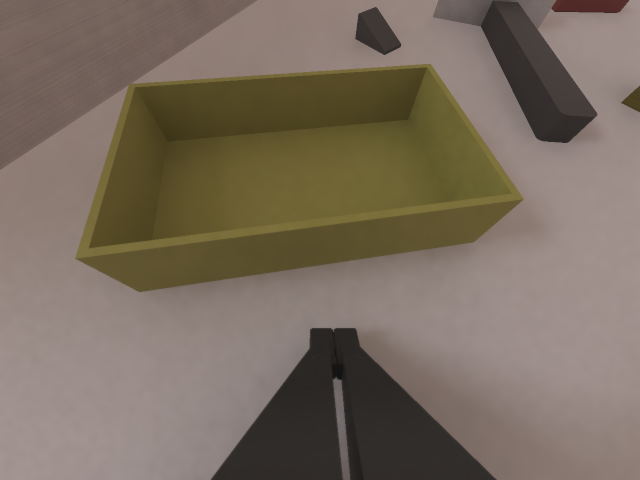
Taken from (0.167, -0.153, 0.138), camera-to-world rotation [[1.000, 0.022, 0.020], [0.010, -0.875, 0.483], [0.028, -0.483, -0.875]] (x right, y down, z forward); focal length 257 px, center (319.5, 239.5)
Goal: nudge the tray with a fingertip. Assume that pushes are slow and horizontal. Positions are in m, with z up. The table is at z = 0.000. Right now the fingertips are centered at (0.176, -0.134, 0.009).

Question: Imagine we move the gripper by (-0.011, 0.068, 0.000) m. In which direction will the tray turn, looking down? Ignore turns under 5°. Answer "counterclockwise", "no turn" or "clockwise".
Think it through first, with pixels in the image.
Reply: The push goes from (332, 335) to (313, 216).
In the image, it goes mostly up.
The center of mass is at (303, 172). Projected to the push's height, it's at (303, 178).
The push's line passes through the center of mass.
Pushing up, through the center of mass, slides it with almost no turn.
Answer: no turn
